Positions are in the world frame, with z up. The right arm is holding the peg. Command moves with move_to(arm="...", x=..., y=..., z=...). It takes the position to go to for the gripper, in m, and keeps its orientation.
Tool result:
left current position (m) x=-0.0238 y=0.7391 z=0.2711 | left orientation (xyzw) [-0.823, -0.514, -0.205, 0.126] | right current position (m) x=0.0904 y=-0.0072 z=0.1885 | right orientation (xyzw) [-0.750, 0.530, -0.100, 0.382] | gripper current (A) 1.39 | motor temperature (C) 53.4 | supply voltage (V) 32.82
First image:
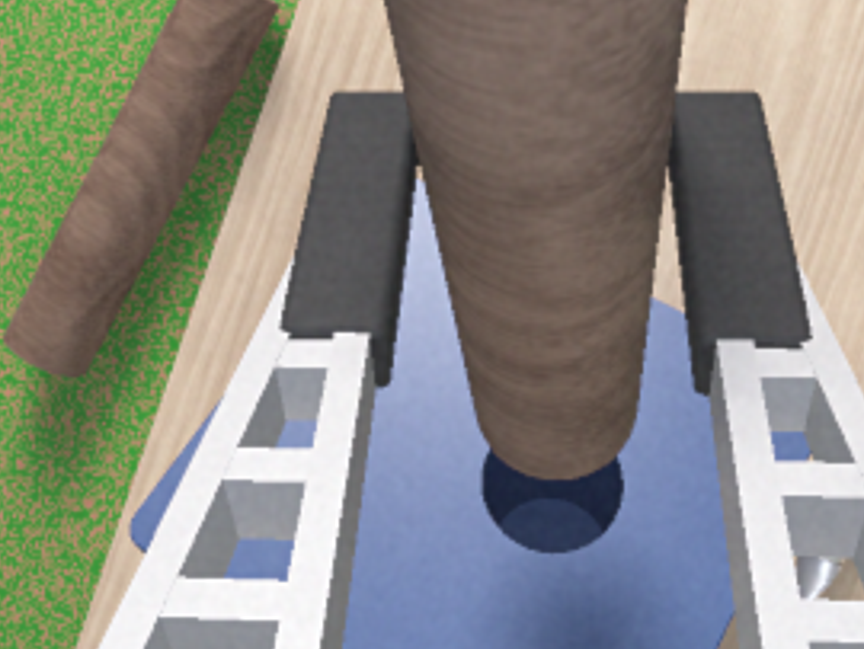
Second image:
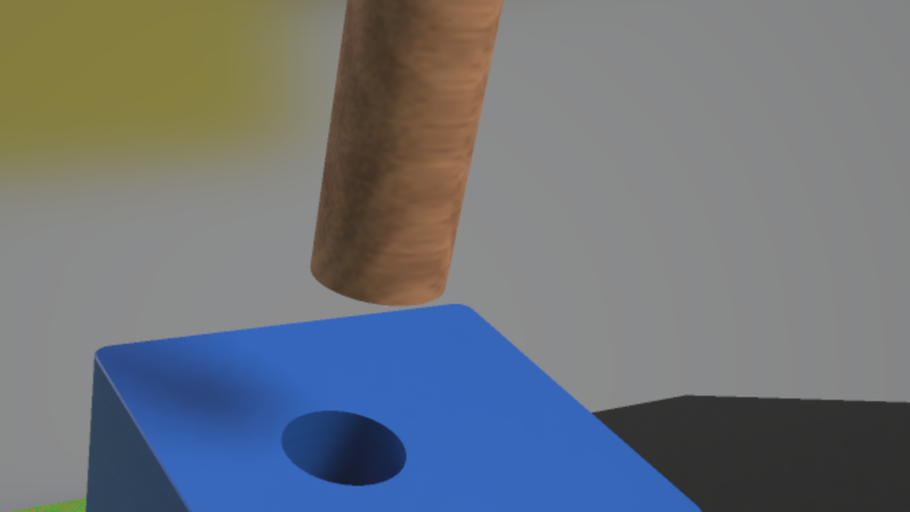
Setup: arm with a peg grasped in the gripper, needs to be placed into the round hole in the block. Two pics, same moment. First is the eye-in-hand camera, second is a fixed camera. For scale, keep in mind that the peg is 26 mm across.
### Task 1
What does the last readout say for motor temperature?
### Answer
53.4 C
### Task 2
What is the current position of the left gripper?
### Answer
x=-0.0238 y=0.7391 z=0.2711
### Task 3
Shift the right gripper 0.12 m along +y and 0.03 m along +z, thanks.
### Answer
move_to(arm="right", x=0.0904, y=0.1128, z=0.2185)
